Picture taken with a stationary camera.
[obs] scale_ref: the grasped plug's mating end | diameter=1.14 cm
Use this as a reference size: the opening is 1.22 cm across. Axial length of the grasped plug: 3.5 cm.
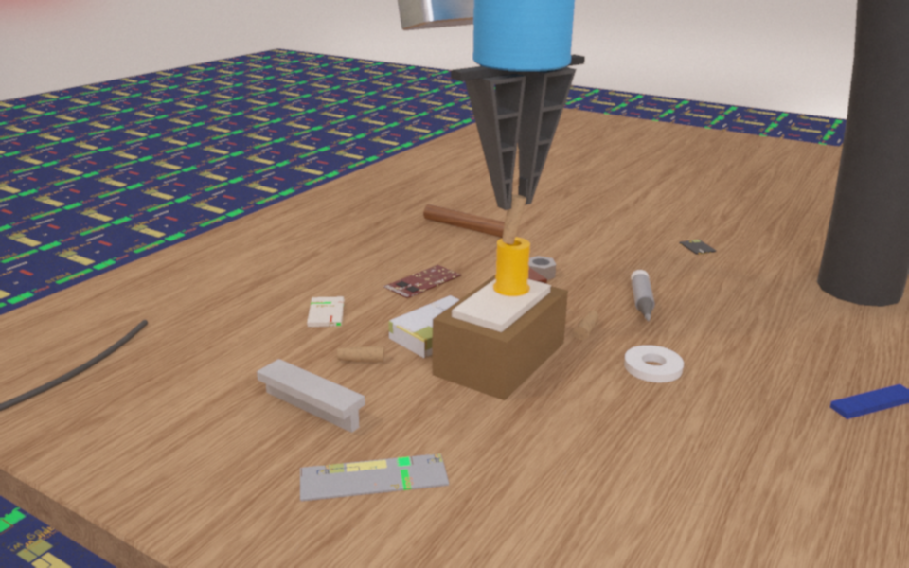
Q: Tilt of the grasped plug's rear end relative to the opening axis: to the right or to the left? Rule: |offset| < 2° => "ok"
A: Right
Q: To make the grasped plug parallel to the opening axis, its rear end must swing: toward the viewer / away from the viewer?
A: Toward
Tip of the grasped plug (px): [507, 242]
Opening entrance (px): [513, 243]
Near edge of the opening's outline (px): [513, 246]
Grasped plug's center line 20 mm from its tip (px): [513, 216]
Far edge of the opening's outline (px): [513, 240]
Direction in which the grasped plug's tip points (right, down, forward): [-0.20, 0.94, 0.29]
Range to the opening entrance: 59.1 cm
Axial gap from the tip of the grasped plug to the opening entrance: 0.0012 m
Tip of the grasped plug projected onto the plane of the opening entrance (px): [507, 243]
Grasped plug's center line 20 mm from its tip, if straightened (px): [508, 216]
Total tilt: 13.7°
